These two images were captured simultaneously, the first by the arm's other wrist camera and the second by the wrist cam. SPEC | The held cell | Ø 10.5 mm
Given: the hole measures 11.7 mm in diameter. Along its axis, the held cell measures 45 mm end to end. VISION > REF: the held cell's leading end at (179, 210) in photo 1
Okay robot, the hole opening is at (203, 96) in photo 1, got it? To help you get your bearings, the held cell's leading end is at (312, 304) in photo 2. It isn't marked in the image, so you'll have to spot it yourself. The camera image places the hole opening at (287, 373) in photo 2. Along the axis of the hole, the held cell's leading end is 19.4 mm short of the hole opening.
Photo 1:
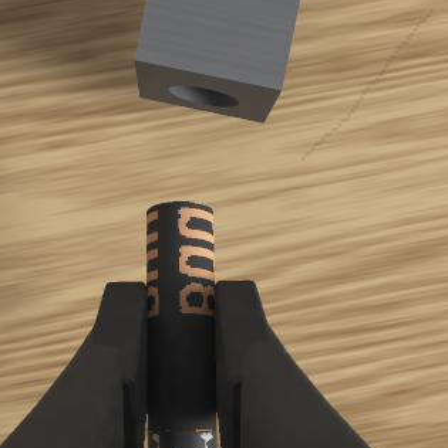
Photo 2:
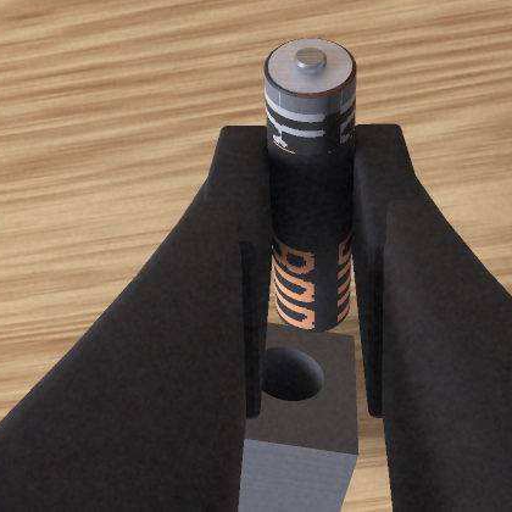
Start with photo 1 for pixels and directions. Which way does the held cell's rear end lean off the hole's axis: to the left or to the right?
right
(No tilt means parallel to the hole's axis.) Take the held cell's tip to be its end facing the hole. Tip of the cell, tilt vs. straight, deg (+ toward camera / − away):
-13°
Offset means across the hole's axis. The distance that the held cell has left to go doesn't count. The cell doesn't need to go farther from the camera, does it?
Yes, it does.
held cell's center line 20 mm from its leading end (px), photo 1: (181, 335)
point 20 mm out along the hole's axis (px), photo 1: (179, 217)
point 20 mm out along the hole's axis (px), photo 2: (312, 274)
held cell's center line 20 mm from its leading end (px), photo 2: (311, 208)
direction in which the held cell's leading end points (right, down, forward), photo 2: [0.01, 0.69, 0.72]
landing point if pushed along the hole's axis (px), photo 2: (287, 401)
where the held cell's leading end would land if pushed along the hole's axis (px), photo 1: (204, 88)
